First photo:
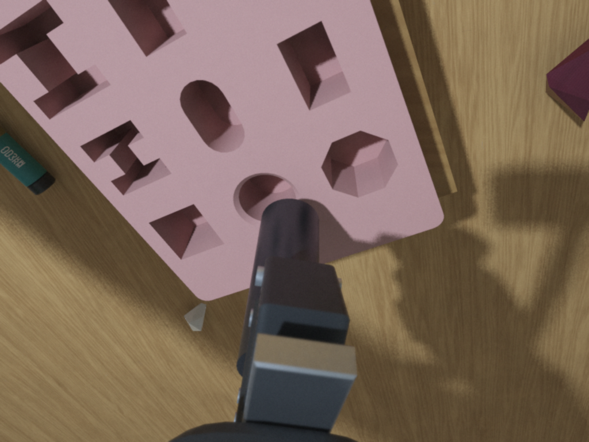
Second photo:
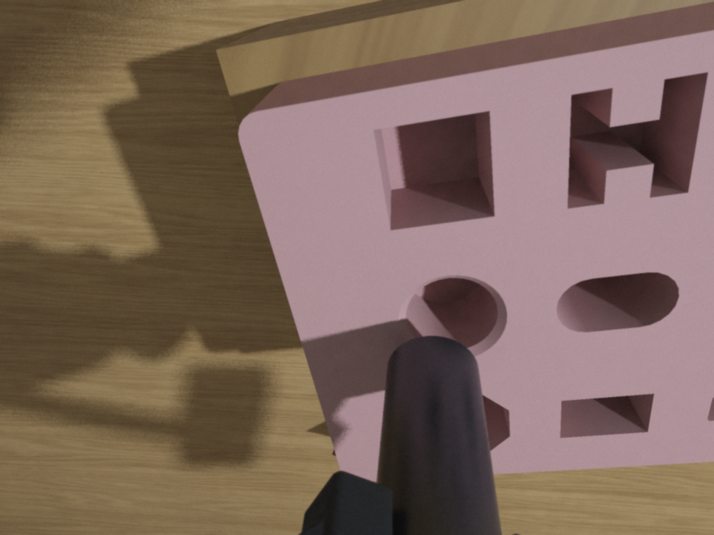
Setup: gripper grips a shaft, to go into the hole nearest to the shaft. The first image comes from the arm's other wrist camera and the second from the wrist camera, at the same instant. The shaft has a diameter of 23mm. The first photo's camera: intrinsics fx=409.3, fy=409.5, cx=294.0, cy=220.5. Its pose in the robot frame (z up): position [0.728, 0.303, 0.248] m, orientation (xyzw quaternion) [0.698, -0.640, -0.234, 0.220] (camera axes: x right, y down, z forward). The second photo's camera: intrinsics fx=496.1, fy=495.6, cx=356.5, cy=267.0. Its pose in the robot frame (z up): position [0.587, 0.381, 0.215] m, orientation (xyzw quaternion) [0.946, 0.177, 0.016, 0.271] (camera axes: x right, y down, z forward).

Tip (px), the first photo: (290, 221)
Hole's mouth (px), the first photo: (266, 202)
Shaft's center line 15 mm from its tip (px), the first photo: (288, 248)
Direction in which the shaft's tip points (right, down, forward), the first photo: [0.05, -0.65, 0.76]
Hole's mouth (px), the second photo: (452, 320)
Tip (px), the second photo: (432, 371)
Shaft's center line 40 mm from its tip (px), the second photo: (435, 519)
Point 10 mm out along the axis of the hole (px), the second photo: (456, 345)
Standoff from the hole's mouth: 10 mm
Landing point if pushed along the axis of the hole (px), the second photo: (430, 346)
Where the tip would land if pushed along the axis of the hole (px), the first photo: (291, 207)

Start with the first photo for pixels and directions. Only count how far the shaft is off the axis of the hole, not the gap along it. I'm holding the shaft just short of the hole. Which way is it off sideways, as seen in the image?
Right.

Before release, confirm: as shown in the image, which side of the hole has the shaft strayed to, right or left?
Right

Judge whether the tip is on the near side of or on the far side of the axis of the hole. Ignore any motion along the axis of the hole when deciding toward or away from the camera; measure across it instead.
Far side

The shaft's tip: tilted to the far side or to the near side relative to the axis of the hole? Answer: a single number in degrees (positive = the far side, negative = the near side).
-3

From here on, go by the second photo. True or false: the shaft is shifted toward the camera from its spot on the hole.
False

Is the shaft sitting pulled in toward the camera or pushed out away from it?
Pushed out away from the camera, 8 mm.
